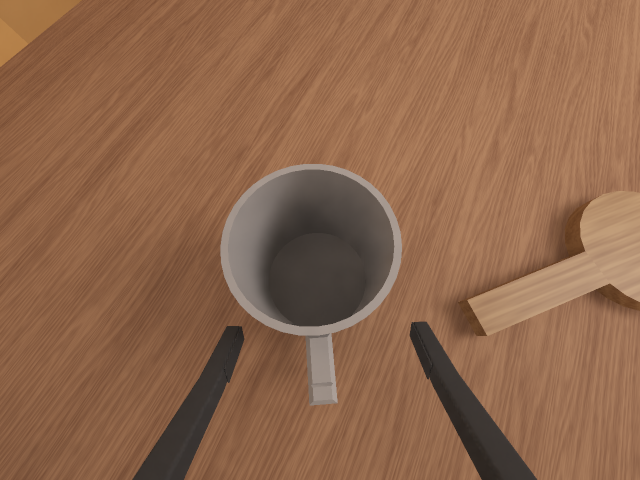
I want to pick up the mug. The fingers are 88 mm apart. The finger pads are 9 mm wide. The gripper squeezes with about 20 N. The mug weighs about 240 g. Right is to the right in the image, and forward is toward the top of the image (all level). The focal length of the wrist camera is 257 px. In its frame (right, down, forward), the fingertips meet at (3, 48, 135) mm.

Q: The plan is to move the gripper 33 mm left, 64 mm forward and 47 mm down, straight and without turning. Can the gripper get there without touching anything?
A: No
